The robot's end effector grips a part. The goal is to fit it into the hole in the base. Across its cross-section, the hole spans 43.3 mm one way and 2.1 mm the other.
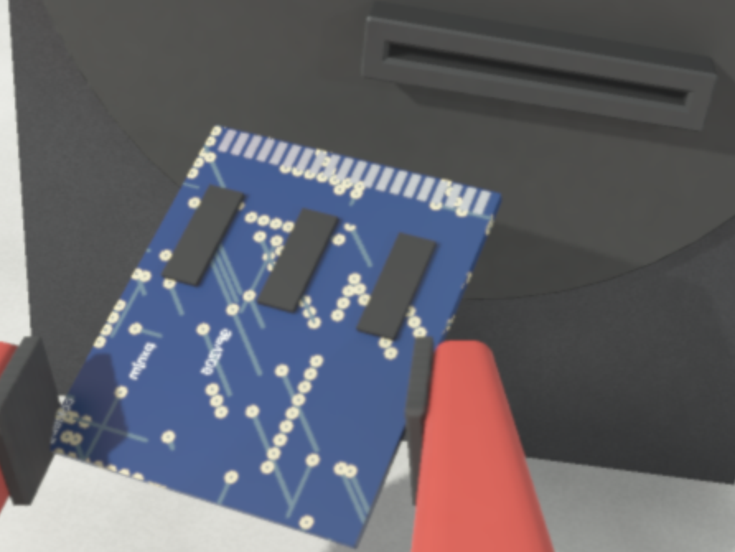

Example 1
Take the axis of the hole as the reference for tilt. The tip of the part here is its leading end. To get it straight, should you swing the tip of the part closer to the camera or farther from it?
farther

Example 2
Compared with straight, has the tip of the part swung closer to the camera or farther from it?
closer

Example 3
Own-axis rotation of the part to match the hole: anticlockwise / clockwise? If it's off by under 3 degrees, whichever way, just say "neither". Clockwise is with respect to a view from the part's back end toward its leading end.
Clockwise

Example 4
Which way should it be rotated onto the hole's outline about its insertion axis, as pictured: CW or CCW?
CW

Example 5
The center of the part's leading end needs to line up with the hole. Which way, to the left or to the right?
Right

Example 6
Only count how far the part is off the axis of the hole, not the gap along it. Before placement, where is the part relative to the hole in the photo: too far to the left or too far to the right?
It's too far to the left.

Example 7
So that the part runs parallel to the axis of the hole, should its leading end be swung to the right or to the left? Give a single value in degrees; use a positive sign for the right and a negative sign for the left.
-14

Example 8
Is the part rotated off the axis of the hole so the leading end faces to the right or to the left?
Right

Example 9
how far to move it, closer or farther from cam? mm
closer, 11.1 mm

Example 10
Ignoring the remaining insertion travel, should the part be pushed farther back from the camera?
No.
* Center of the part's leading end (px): (356, 161)
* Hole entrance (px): (539, 77)
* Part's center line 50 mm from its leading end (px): (196, 490)
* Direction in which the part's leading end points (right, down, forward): [0.32, -0.85, 0.42]
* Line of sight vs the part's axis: 62 degrees
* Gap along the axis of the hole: 12.5 mm
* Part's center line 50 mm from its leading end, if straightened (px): (298, 377)
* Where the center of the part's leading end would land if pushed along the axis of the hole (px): (366, 122)
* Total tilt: 35 degrees
